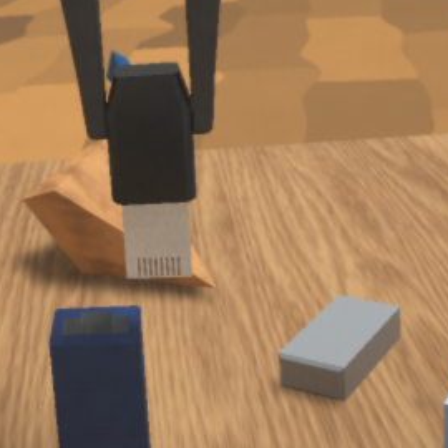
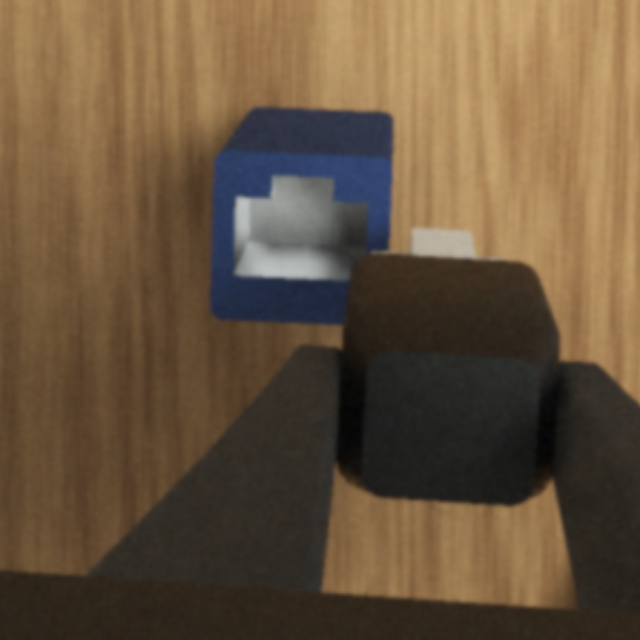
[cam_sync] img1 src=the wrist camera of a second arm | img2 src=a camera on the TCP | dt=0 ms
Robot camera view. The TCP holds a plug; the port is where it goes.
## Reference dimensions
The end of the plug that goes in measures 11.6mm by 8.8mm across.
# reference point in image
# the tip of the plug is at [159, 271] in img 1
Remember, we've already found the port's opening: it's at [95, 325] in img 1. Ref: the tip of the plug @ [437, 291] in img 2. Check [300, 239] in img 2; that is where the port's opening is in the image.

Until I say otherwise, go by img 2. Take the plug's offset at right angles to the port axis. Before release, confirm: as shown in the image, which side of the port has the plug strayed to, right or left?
Right
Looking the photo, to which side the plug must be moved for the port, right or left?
Left
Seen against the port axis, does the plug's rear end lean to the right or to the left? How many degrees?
0.0°
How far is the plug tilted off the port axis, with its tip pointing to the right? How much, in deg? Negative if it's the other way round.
0.0
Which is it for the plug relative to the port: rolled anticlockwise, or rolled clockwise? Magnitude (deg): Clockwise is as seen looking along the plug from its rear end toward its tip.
0.8° clockwise
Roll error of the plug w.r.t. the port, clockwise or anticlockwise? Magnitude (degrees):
0.8° clockwise
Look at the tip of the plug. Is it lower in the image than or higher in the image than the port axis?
lower
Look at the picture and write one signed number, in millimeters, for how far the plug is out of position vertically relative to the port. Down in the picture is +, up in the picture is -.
+2.2 mm
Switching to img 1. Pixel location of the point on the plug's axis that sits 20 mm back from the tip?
[152, 165]
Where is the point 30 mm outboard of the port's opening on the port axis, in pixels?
[82, 172]
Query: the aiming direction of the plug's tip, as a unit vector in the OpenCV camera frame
[0.10, 0.96, 0.25]
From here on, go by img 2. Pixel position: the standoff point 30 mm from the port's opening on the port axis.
[277, 320]
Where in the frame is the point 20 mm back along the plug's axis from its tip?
[443, 354]
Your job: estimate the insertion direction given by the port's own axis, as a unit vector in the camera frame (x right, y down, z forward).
[0.05, -0.08, 1.00]
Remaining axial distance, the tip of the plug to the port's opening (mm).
11.0 mm
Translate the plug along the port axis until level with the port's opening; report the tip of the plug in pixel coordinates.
[435, 264]
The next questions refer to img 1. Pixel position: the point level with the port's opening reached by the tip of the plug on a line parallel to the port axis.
[163, 326]
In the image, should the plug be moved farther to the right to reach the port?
No
